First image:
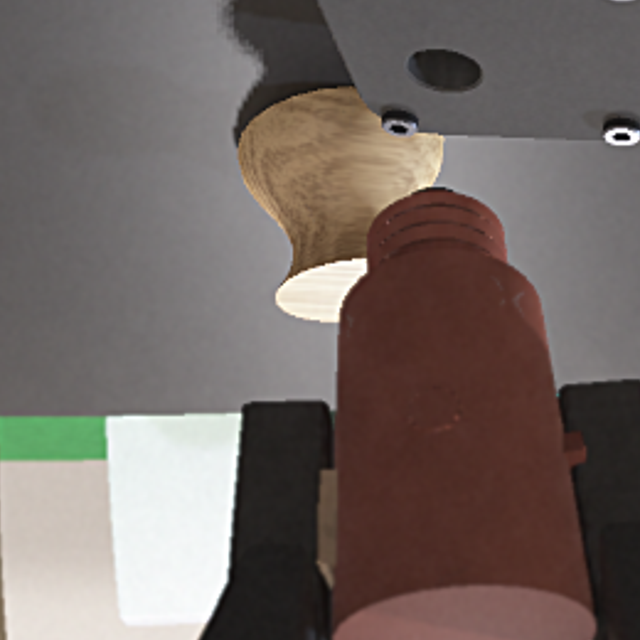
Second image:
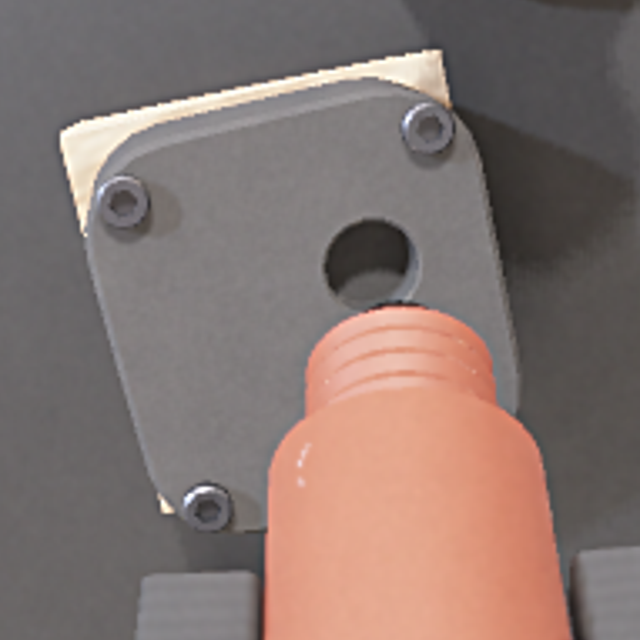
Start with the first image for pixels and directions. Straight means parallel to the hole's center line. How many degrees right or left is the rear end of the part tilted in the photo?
7° right.

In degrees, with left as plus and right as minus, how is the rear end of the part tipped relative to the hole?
-7°

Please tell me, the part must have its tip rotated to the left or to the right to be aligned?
To the right.

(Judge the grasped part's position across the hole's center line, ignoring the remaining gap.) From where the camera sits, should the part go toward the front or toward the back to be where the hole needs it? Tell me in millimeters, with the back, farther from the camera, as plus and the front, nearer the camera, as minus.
+2 mm

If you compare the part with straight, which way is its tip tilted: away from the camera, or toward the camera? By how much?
Away from the camera, 26 degrees

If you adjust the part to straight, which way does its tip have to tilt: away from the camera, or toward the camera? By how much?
Toward the camera, 26 degrees

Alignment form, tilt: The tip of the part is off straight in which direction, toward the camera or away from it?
The tip is off straight by 26° away from the camera.

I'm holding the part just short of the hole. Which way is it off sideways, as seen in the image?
Right.

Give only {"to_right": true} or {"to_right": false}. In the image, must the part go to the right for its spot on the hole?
{"to_right": false}

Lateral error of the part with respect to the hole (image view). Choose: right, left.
Right
